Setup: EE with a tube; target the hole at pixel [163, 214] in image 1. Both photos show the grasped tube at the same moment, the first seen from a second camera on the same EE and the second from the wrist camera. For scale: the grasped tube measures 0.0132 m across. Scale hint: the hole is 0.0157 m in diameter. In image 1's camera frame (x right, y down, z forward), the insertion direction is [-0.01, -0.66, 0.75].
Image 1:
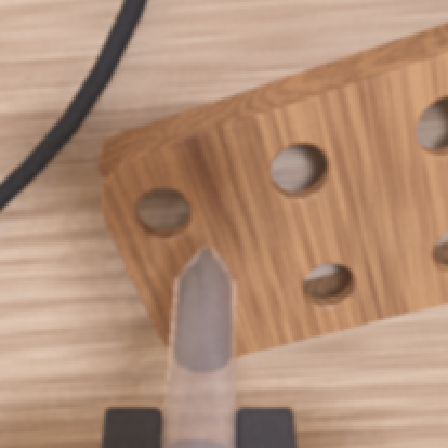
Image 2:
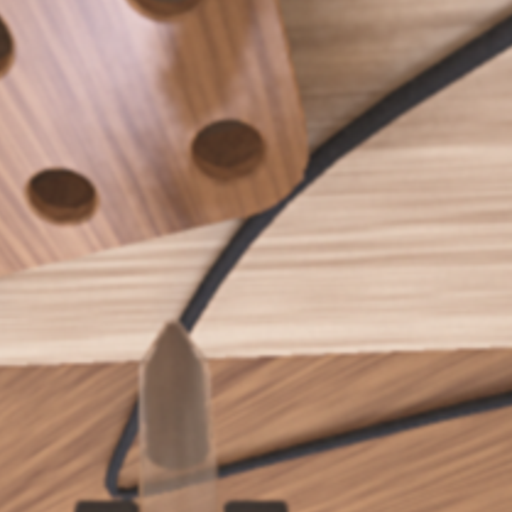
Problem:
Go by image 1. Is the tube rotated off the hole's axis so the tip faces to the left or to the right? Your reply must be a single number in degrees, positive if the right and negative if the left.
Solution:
2

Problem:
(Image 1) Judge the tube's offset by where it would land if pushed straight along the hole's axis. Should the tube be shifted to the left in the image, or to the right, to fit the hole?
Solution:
It should be shifted to the left.

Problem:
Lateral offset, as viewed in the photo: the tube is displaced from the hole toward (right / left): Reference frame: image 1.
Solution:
Right

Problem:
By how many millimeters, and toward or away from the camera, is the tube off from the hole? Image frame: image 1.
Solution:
11.7 mm toward the camera.

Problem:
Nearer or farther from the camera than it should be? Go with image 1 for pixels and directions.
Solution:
nearer

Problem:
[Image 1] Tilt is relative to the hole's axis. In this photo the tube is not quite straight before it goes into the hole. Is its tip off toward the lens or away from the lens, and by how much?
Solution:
Toward the lens, 8°
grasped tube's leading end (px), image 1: [207, 250]
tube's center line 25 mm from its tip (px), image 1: [203, 330]
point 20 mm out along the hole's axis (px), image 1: [161, 253]
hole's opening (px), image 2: [227, 153]
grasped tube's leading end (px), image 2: [172, 325]
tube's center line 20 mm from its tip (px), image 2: [175, 400]
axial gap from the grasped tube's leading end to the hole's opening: 37.0 mm
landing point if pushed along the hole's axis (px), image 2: [174, 195]
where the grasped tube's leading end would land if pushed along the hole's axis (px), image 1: [204, 176]

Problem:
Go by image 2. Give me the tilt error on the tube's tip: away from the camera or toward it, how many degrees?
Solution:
Away from the camera, 8°

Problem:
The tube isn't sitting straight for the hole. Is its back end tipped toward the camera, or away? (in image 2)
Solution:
Toward

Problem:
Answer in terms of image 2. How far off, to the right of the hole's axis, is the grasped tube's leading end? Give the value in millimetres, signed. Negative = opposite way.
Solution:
-11.7

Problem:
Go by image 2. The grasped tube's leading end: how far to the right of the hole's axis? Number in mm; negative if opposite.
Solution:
-11.7
